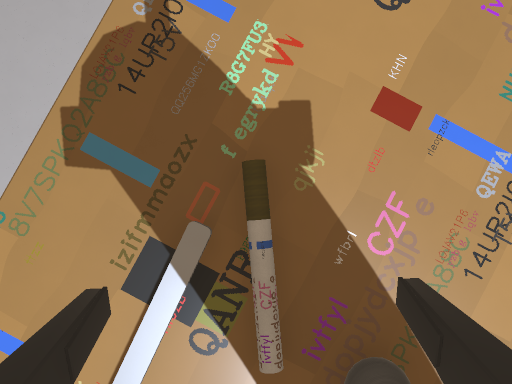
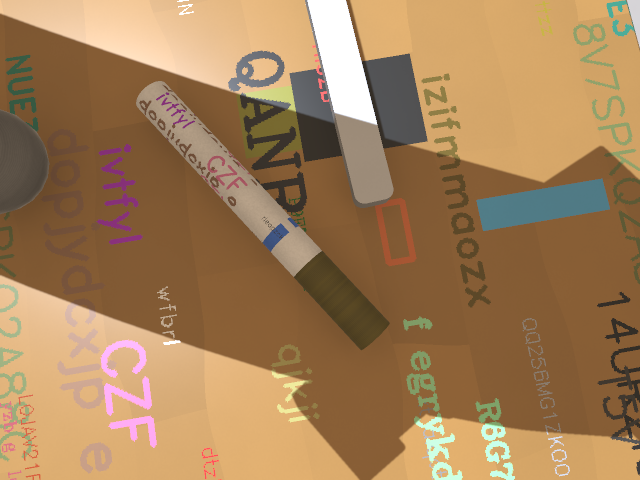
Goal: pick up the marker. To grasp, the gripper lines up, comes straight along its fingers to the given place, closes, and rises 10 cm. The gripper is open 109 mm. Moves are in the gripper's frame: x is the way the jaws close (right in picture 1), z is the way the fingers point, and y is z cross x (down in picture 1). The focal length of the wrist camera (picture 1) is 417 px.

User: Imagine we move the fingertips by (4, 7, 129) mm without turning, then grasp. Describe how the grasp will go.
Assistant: It's held firmly, and lifts cleanly.

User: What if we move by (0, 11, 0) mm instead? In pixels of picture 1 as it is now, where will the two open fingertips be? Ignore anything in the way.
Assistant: (113, 325) and (394, 315)

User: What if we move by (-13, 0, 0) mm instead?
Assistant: (74, 301) and (362, 291)

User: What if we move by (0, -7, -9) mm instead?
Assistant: (99, 295) and (406, 285)

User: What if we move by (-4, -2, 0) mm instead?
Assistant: (99, 295) and (387, 285)

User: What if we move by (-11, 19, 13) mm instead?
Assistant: (98, 324) and (356, 315)

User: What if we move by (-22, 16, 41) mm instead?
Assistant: (94, 284) and (319, 277)

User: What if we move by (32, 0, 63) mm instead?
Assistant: (207, 232) and (415, 225)

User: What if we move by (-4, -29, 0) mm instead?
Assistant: (87, 228) and (391, 218)
